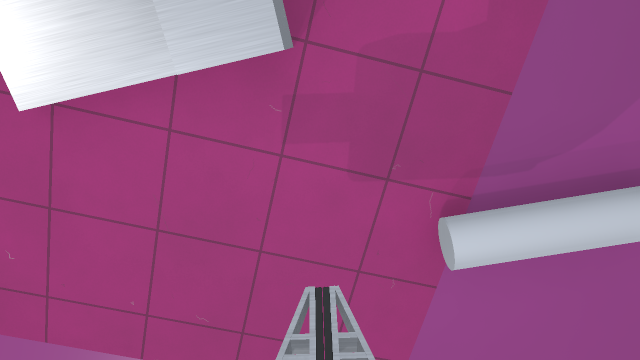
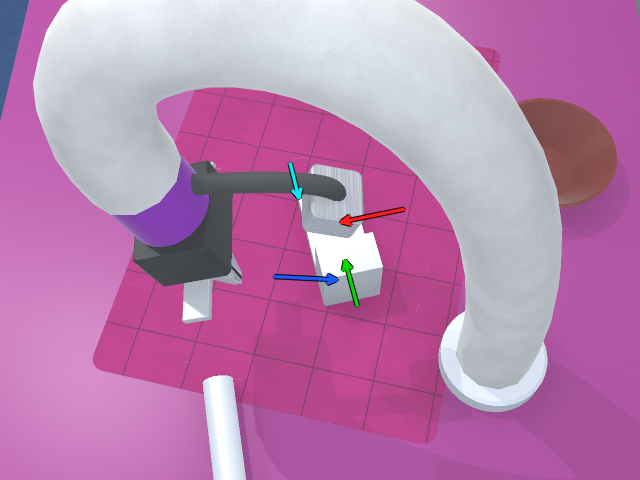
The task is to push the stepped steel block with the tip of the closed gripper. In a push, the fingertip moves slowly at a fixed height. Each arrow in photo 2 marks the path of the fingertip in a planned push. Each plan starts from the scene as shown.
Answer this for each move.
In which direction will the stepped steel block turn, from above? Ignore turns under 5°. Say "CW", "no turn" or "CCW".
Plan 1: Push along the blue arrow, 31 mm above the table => CCW
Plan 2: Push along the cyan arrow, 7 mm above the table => no turn
